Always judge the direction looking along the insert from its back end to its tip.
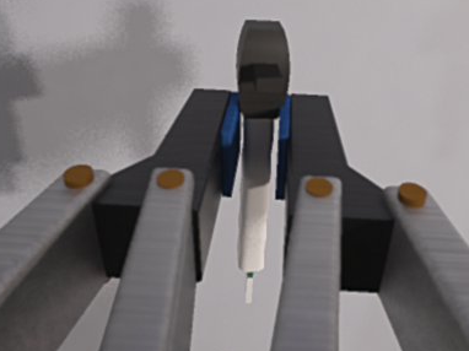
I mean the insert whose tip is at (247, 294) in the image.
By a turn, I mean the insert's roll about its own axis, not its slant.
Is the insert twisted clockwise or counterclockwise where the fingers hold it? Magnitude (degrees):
9° counterclockwise
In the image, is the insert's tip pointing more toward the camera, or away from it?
Away
